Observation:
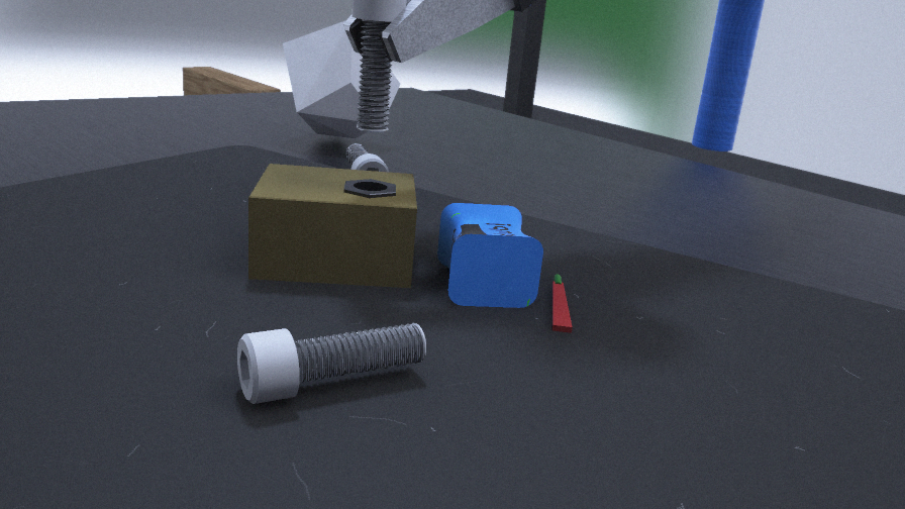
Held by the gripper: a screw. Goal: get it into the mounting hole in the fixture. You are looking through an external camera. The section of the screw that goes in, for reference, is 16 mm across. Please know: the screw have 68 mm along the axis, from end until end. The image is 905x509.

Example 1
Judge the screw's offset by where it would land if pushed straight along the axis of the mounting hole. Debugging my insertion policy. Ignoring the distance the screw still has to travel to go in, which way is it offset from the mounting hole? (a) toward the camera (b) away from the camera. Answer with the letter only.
a
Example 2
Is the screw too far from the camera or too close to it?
Too close to the camera, by 4 mm.
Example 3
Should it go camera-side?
No.
